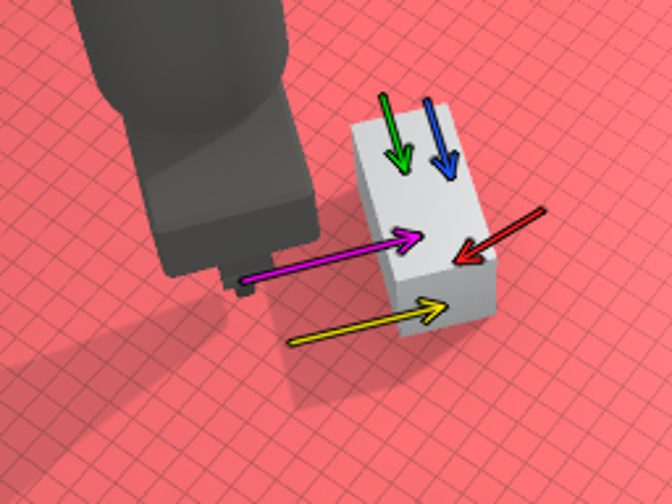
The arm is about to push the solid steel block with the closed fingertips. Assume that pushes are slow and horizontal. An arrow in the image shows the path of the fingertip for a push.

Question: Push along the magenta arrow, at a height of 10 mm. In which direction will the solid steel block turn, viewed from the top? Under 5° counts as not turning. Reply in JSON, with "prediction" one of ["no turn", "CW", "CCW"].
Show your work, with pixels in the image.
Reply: The push goes from [242, 281] to [418, 236].
In the image, it goes mostly right.
The center of mass is at [423, 220]. Projected to the push's height, it's at [424, 235].
The push's line passes through the center of mass.
Pushing right, through the center of mass, slides it with almost no turn.
Answer: {"prediction": "no turn"}
